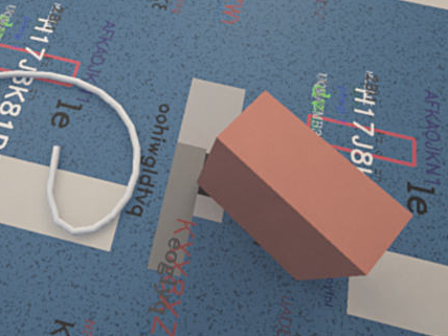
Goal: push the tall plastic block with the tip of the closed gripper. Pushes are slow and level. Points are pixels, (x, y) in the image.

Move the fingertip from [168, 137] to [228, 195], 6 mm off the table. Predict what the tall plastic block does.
It slides, and turns counterclockwise by about 20° (seen from above).
